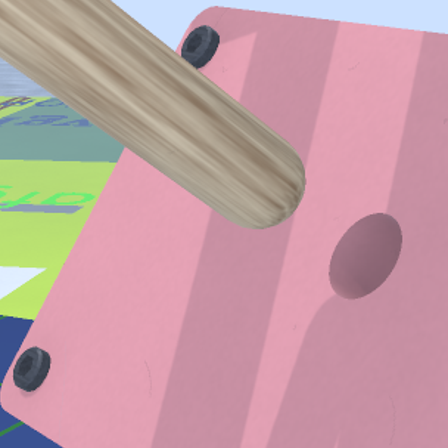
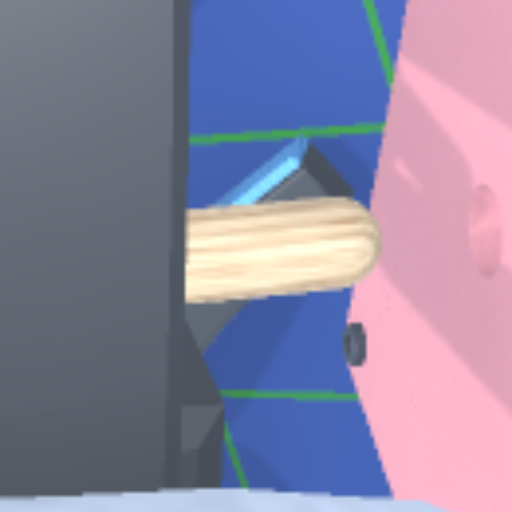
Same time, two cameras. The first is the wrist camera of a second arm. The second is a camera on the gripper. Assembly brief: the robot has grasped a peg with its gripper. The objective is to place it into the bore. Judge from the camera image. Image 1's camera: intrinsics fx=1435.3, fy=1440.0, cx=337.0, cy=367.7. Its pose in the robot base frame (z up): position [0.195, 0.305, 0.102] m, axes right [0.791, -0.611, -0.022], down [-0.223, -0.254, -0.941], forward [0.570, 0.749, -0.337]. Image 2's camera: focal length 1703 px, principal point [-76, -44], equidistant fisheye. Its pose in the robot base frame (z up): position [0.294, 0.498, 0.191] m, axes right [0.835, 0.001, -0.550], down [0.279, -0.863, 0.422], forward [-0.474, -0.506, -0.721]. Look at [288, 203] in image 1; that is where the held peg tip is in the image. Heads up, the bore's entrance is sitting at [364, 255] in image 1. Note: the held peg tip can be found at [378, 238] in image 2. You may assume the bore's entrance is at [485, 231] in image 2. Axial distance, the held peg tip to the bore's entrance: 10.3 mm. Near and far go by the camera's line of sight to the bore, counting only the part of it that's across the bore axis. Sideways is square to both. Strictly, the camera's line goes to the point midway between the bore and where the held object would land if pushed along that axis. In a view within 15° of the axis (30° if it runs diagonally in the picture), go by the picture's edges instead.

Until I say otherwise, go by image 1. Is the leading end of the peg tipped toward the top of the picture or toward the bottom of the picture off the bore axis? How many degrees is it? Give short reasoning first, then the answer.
Leading end at [288, 203]
20 mm back along its center line: [118, 75]
If it were straight, that would be at [111, 84]
The difference has a component of 10.8 px toward the top of the picture
At about 13.17 px/mm, that's 10.8 / 13.17 = 0.8 mm
Its tail end leans asin(0.8 / 20) = 2° that way, so its leading end points toward the bottom of the picture
Answer: 2 deg down
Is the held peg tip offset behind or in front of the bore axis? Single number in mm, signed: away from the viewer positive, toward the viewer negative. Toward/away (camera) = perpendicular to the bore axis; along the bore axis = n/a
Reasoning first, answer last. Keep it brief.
Image 1: leading end at [288, 203], bore at [364, 255]
Image 2: leading end at [378, 238], bore at [485, 231]
Let g be the gap along the axis, d the offset away from image 1's camera, and s the offset downward in image 1
s ≈ 0.0 mm
In image 1 it looks 7.9 mm out along the axis: 0.77 g + 0.64 d = 7.9
In image 2 it looks 9.6 mm out along the axis: 0.93 g - 0.28 d + 0.22 s = 9.6
Solving: g = 10.3 mm, d = -0.1 mm
Answer: -0.1
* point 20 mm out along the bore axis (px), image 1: [207, 149]
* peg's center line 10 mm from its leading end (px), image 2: [271, 249]
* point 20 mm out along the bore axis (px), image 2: [274, 245]
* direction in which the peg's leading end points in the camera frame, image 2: [1.00, -0.05, 0.08]
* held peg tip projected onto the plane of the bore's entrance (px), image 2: [485, 231]
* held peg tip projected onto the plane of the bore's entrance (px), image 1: [364, 255]
